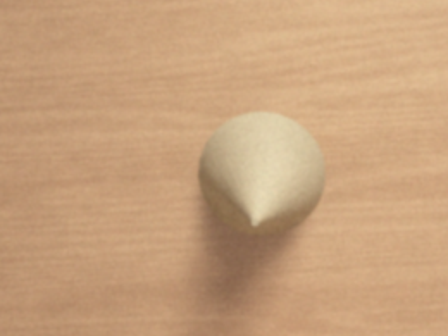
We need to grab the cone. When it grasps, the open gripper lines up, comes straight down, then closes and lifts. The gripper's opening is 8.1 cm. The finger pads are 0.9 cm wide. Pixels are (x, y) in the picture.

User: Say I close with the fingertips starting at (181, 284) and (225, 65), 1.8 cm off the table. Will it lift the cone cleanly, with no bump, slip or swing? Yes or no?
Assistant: No
